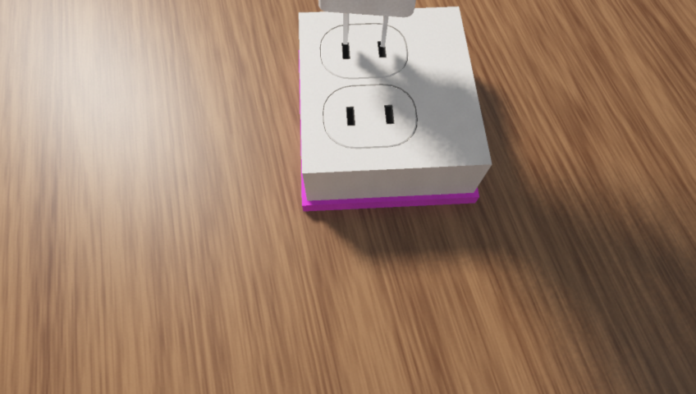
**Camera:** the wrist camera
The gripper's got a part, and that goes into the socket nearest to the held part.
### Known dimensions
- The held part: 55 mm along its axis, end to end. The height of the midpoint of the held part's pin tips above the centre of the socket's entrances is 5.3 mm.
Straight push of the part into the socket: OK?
Not yet. Roll the part 8° anticlockwise, as seen from its tail end. Then push it straight in.
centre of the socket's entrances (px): (363, 50)
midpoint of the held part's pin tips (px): (364, 39)
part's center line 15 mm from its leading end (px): (366, 3)
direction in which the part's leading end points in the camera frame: [0.00, 0.40, 0.92]
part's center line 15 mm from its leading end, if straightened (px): (366, 3)
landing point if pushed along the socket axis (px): (363, 50)
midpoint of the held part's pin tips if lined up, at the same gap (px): (364, 39)
